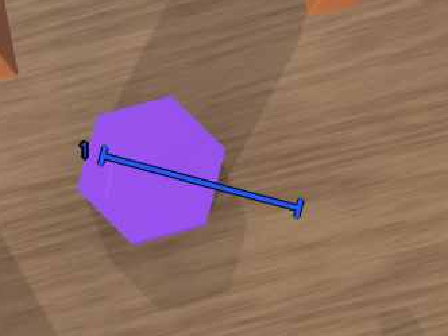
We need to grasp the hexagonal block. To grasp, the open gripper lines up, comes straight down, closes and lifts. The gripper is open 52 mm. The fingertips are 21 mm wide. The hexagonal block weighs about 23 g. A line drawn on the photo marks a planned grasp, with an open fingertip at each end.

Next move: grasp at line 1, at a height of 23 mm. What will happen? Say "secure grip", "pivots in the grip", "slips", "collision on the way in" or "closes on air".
collision on the way in
